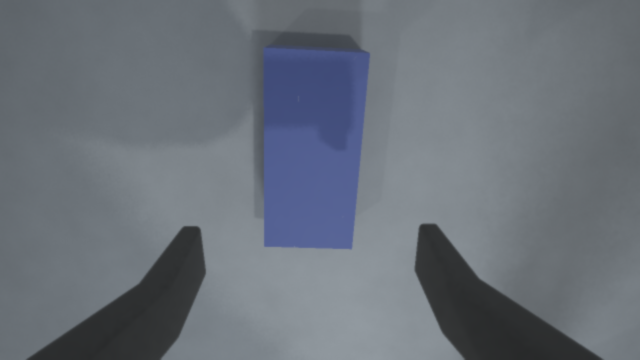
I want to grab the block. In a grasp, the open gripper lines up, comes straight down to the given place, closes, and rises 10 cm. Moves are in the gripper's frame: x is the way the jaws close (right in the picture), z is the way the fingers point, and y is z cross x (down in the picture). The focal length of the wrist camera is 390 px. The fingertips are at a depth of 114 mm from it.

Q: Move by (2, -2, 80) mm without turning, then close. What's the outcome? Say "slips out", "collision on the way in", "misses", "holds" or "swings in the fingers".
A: misses

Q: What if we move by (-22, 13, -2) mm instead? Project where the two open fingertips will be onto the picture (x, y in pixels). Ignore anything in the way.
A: (132, 294) and (340, 291)

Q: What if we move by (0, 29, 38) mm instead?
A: (234, 263) and (386, 261)
